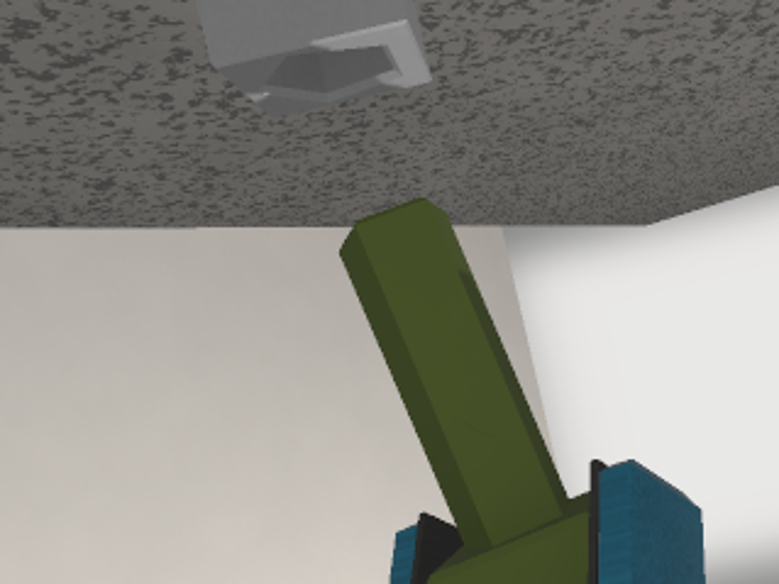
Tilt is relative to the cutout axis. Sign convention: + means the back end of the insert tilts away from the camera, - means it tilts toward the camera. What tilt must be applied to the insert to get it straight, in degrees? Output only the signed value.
+5
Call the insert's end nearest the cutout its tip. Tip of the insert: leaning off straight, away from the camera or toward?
Away
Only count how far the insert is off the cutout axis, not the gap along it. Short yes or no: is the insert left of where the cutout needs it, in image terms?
No
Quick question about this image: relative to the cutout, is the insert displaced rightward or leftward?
It's displaced rightward.
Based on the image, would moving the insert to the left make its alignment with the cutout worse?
No
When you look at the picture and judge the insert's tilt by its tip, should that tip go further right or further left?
The tip should go further right.
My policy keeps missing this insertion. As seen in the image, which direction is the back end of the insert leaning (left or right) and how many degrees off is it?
Right, 10 degrees
